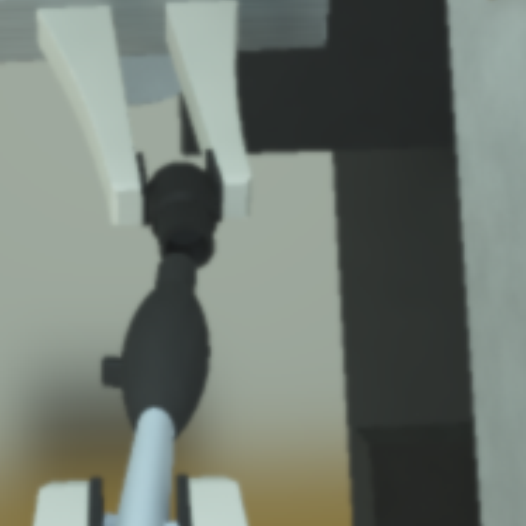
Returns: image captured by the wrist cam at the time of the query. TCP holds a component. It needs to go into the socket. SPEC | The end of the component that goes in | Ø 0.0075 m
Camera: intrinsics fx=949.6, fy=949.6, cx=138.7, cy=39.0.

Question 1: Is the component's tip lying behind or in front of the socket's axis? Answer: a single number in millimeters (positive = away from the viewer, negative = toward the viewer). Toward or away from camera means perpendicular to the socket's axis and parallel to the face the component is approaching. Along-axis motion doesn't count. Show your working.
Leading end at [177, 269], socket at [186, 247]
Gap along the axis ≈ 12.1 mm
Pushed straight in, it lands at [174, 233]
Its miss has a component of 15.6 px toward the viewer
Scale that way ≈ 4.3 px/mm
Offset = 15.6 / 4.3 = 3.6 mm
Answer: -3.6
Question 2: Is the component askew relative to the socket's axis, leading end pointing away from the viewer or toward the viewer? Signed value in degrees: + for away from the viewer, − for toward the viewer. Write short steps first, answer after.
If it were straight, the component would be seen about 35° from end-on
It's seen about 35° from end-on
Its tail end leans 35 - 35 = 0°
Answer: 0
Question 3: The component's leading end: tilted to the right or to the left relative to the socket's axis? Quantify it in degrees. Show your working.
Leading end at [177, 269]
50 mm back along its center line: [149, 480]
If it were straight, that would be at [198, 482]
The difference has a component of 49.4 px to the left
At about 7.28 px/mm, that's 49.4 / 7.28 = 6.8 mm
Its tail end leans asin(6.8 / 50) = 8° that way, so its leading end points to the right
Answer: Right, 8 degrees
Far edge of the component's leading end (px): [179, 286]
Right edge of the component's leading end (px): [197, 268]
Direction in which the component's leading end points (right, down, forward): [0.12, -0.36, 0.93]
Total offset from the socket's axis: 4.3 mm
